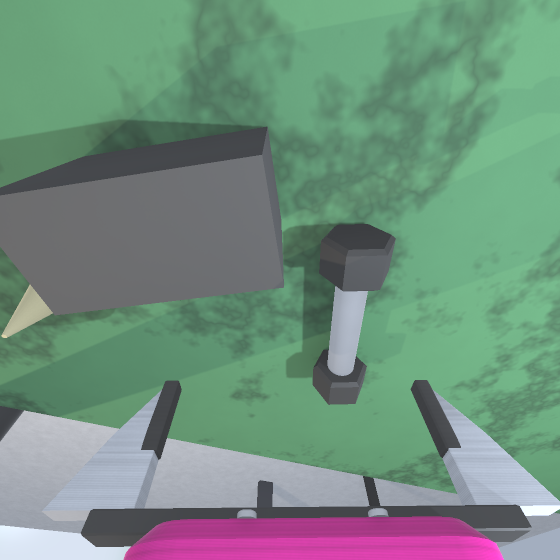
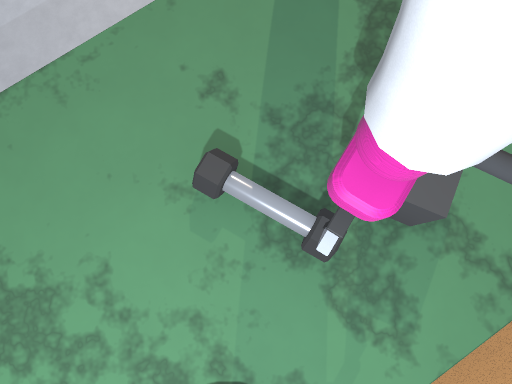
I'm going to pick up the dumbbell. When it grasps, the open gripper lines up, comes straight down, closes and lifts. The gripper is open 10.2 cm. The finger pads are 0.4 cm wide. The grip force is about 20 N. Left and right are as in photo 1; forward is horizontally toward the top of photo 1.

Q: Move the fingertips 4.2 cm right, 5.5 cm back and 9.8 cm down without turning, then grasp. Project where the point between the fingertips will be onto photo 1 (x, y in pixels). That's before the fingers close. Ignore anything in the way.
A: (337, 321)

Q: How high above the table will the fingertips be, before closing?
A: 1.8 cm

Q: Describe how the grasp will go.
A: It's held firmly, and lifts cleanly.

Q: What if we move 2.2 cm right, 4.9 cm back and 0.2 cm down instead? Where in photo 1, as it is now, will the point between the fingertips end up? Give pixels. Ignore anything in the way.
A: (333, 436)

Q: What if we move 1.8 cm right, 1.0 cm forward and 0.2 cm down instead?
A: (339, 365)

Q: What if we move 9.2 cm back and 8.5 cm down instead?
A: (287, 364)

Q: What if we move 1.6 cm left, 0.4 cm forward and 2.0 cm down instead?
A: (261, 343)
